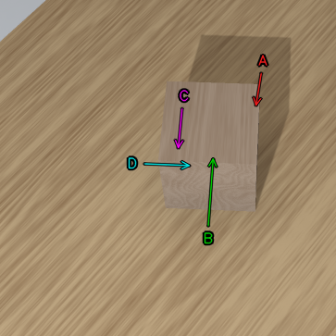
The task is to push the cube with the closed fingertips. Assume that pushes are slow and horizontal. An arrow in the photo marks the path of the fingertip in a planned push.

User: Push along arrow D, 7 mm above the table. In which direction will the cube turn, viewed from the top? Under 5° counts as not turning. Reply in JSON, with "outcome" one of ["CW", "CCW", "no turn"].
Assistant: {"outcome": "no turn"}
